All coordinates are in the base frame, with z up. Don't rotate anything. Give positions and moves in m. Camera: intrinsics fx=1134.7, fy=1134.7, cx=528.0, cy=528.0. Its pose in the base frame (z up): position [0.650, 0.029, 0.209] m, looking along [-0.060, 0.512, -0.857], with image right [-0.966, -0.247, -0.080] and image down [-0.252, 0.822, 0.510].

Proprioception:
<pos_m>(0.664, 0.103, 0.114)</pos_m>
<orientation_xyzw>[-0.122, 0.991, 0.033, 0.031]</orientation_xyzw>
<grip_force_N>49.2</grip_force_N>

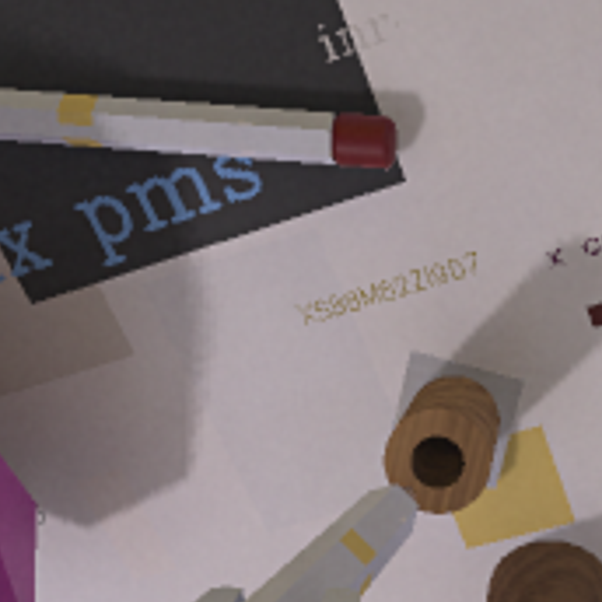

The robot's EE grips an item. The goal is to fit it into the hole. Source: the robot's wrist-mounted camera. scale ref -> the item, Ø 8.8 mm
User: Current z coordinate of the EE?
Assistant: 0.114

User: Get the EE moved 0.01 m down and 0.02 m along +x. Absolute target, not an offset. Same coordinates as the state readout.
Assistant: (0.684, 0.103, 0.104)
